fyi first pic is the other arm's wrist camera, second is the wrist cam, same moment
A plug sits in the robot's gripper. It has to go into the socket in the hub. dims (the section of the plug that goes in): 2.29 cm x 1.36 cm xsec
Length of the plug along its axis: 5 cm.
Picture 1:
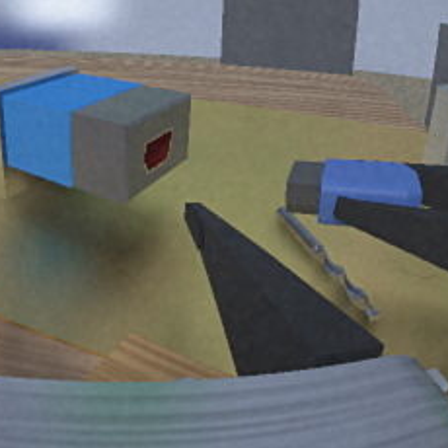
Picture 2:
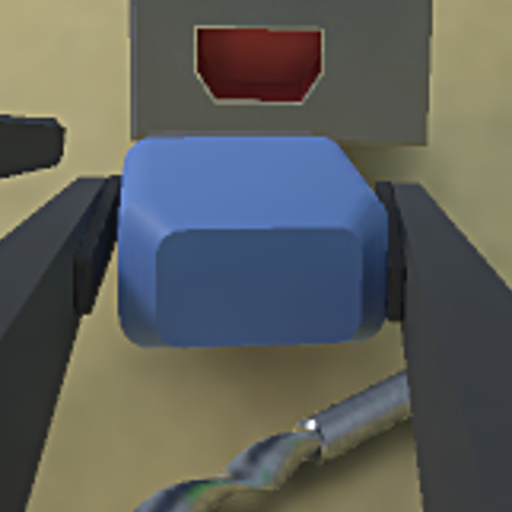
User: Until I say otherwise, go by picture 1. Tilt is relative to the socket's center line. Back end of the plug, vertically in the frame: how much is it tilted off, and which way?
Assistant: 10°, up

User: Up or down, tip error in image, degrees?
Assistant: Down 10°

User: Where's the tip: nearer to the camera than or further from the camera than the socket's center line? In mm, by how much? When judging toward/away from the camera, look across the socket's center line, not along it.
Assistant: 2 mm nearer

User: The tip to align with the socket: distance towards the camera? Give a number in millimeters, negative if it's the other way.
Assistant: -2

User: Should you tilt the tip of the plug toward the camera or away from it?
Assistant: away
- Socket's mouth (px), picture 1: (158, 151)
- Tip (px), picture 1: (289, 187)
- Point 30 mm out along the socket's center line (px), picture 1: (220, 167)
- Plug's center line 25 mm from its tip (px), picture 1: (353, 192)
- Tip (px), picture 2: (228, 177)
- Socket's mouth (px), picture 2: (258, 65)
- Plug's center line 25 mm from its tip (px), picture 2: (241, 223)
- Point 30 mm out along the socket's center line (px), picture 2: (252, 113)
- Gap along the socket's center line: 61 mm
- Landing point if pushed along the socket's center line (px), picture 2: (246, 64)
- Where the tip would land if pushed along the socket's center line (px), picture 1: (155, 152)
